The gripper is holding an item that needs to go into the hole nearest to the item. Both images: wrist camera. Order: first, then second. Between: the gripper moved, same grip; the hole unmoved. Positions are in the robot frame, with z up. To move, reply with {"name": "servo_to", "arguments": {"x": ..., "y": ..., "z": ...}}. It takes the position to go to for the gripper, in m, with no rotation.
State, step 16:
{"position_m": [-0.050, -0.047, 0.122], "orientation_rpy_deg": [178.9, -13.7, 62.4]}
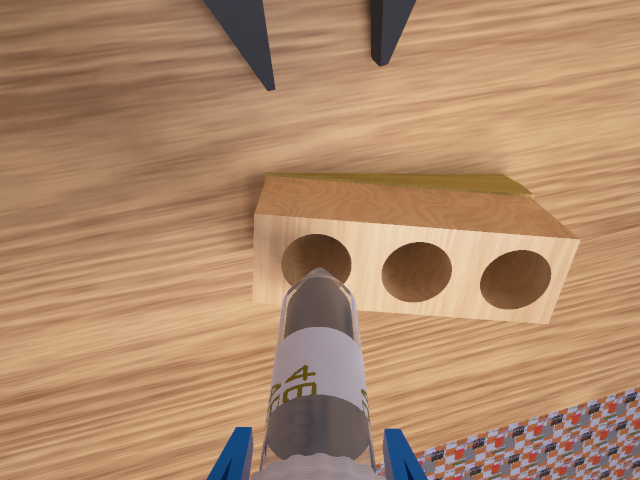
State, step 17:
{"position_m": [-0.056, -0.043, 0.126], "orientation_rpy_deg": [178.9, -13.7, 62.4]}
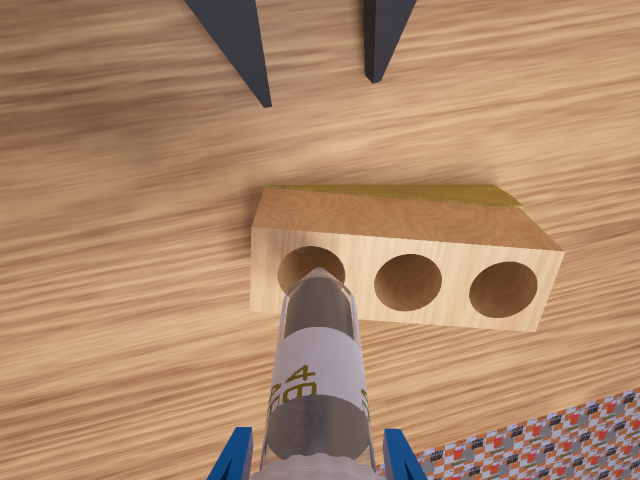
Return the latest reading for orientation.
[178.9, -13.7, 62.4]

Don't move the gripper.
{"name": "servo_to", "arguments": {"x": -0.056, "y": -0.043, "z": 0.126}}
